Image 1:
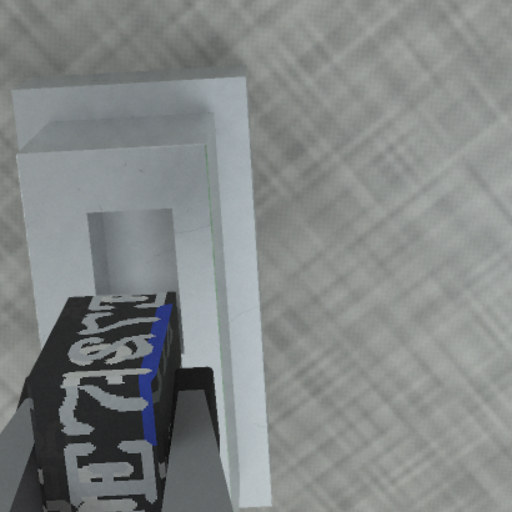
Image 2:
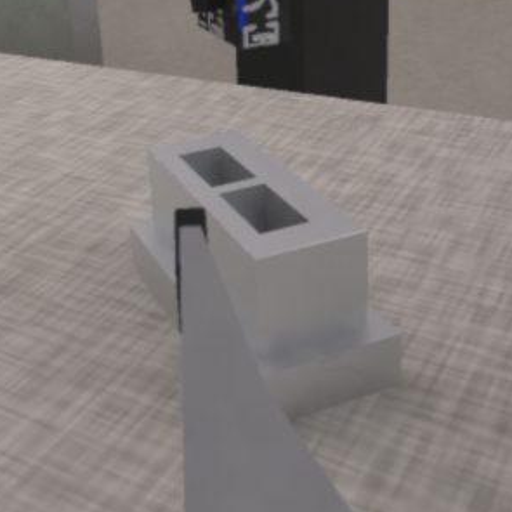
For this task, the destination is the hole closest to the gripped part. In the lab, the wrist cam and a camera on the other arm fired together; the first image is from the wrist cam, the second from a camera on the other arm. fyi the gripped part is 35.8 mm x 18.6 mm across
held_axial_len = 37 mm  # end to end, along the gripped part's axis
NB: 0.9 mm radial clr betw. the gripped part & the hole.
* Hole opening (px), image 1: (136, 284)
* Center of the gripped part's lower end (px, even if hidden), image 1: (132, 386)
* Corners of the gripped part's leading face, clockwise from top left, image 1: (74, 299), (171, 294), (187, 469), (95, 474)
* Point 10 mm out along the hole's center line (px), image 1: (131, 298)
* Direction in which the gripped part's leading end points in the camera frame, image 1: [0.00, -0.30, 0.95]
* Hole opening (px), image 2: (262, 207)
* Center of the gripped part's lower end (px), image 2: (242, 34)
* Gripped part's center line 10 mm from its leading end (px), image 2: (241, 6)
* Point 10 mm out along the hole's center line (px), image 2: (261, 183)
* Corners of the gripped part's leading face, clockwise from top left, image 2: (201, 27), (243, 20), (287, 42), (241, 50)
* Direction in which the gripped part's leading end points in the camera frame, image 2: [0.07, 0.93, 0.35]
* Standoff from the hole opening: 71.3 mm
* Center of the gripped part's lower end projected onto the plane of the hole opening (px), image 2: (249, 217)
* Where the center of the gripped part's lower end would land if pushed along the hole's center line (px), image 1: (166, 262)

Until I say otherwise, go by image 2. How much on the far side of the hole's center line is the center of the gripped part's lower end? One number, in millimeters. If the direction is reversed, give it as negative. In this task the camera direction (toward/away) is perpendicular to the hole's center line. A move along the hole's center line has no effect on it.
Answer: -8.1

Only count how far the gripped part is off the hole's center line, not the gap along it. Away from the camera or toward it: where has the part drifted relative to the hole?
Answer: Toward it

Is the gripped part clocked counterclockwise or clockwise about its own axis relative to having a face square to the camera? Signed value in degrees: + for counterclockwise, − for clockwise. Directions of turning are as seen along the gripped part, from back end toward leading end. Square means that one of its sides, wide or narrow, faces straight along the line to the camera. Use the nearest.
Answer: 25
